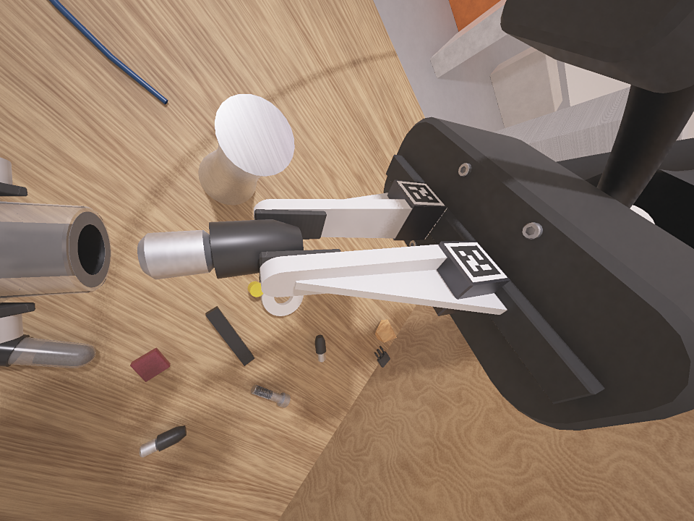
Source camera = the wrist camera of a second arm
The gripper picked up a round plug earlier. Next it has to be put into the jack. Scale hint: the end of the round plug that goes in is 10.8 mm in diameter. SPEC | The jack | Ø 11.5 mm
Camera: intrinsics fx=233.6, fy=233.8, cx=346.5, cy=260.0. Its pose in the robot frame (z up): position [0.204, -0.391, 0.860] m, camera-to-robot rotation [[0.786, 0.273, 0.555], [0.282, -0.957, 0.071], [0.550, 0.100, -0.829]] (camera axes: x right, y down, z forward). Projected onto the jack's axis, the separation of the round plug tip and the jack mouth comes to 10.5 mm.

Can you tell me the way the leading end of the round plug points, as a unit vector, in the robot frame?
[-0.91, -0.40, -0.12]
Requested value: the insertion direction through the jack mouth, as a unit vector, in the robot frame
[-0.94, -0.31, -0.13]
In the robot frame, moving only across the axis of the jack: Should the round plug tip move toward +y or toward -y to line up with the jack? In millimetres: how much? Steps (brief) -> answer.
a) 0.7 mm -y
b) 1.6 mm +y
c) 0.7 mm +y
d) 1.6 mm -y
Move toward the bottom of the picture ≈ -1.8 mm, along [0.30, -0.95, 0.07]
Move further from the camera ≈ 4.9 mm, along [0.15, -0.03, -0.99]
y: -1.8 × -0.95 + 4.9 × -0.03 = 1.6 mm
=> b
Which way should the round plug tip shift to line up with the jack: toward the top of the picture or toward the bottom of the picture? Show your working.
Leading end at (143, 257), jack at (92, 249)
Gap along the axis ≈ 10.5 mm
Pushed straight in, it lands at (80, 258)
Its miss has a component of 8.3 px toward the bottom of the picture
Scale that way ≈ 4.59 px/mm
Offset = 8.3 / 4.59 = 1.8 mm
=> Up
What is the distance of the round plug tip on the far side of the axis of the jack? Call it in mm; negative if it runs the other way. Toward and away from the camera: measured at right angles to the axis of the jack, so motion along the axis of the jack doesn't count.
-4.9
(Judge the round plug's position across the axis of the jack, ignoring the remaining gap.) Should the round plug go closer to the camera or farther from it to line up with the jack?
Farther
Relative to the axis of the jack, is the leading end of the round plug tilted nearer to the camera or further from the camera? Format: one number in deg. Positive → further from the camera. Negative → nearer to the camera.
0
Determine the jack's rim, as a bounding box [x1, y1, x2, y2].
[77, 224, 104, 275]
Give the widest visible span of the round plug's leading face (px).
33
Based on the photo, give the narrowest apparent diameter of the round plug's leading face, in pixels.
11
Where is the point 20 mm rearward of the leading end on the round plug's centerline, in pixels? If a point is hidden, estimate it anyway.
(239, 248)
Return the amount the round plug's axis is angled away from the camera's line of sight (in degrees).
75
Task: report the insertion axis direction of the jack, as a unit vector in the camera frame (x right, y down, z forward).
[-0.90, 0.02, -0.44]
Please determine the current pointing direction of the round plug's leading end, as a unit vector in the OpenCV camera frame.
[-0.89, 0.12, -0.44]
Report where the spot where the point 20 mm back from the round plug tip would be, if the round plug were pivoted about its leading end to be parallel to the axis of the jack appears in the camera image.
(240, 256)
